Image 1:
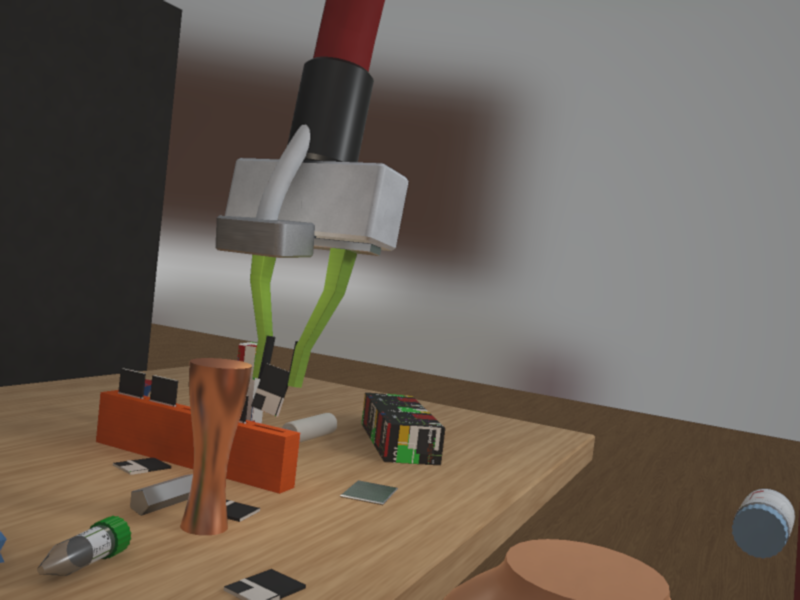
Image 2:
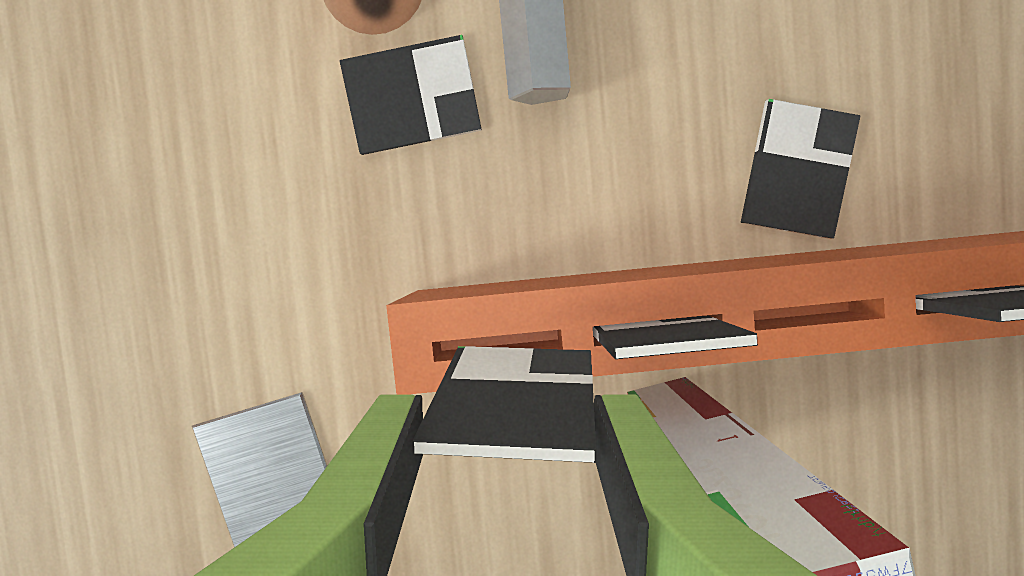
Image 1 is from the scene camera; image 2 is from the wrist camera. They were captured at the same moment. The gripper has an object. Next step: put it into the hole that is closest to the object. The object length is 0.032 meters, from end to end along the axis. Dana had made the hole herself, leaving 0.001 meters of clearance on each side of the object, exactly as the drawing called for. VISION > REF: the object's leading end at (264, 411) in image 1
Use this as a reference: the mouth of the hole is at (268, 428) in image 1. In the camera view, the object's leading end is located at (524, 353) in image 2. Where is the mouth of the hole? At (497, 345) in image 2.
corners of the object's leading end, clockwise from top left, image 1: (250, 406), (252, 406), (277, 416), (275, 416)
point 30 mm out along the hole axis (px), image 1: (273, 386)
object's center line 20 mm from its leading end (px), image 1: (273, 384)
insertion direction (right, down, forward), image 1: [-0.11, 0.99, 0.05]
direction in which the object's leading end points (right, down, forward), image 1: [-0.32, 0.94, -0.09]
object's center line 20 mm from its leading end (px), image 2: (512, 407)
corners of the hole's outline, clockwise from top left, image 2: (431, 342), (561, 329), (563, 349), (433, 362)
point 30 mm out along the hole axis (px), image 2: (492, 379)
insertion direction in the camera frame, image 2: [0.00, -0.07, 1.00]
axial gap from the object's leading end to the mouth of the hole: 11.0 mm
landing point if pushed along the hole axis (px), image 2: (522, 343)
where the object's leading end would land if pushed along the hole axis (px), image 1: (262, 427)
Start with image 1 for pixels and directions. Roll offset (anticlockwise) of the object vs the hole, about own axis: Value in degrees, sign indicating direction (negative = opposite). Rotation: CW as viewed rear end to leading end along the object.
-6
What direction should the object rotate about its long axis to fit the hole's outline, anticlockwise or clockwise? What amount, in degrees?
6 degrees anticlockwise
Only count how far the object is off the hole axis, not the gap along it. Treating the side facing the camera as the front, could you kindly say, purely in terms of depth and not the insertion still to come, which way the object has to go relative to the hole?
Toward the front
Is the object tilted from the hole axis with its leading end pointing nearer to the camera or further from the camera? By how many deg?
6 degrees nearer
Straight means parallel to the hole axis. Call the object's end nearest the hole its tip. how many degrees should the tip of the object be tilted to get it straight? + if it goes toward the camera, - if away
-6°
